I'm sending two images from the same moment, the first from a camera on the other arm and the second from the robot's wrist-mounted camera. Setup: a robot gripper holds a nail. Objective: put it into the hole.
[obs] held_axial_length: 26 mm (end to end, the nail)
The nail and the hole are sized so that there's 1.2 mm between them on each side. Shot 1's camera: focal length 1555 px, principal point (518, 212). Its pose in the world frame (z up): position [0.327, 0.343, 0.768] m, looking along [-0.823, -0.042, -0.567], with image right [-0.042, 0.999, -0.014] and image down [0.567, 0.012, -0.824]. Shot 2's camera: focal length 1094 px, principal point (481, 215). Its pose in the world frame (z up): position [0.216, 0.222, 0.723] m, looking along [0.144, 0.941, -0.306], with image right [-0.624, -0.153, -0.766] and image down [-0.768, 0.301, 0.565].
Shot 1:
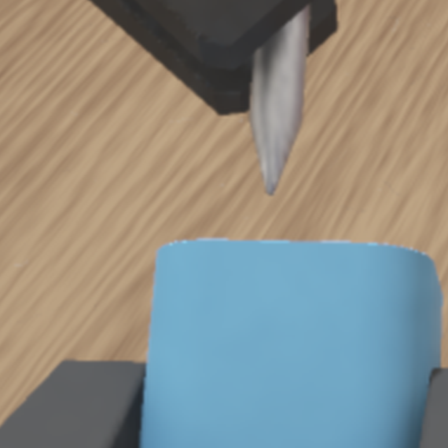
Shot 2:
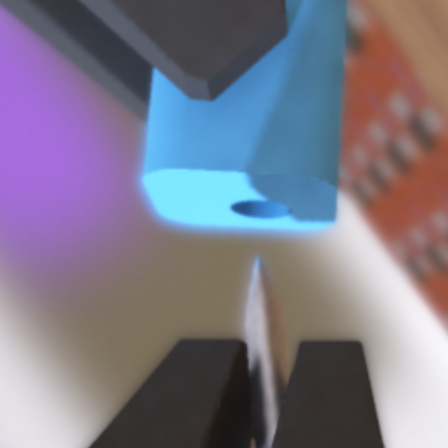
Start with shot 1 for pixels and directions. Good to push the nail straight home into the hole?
Not yet. Tilt the nail's back end 9° towards the camera, pivoting on its tip. Shift the nail 5 mm right and 1 mm towards the camera. Then push it straight in.
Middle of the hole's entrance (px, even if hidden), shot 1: (340, 281)
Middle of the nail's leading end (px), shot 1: (270, 193)
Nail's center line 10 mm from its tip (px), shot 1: (279, 64)
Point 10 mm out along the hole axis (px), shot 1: (348, 137)
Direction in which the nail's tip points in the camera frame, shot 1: [0.00, 0.91, -0.42]
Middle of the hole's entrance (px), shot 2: (260, 209)
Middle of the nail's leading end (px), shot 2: (258, 255)
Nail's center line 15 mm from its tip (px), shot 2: (272, 416)
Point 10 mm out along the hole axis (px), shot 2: (253, 308)
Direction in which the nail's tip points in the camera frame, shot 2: [-0.15, -0.94, 0.31]
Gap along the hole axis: 6 mm
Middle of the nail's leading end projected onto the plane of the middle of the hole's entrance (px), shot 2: (263, 193)
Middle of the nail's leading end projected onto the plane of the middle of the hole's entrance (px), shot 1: (264, 281)
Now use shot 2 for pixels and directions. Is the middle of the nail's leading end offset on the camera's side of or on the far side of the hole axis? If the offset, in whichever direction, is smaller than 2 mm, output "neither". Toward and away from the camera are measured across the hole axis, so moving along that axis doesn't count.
Camera's side
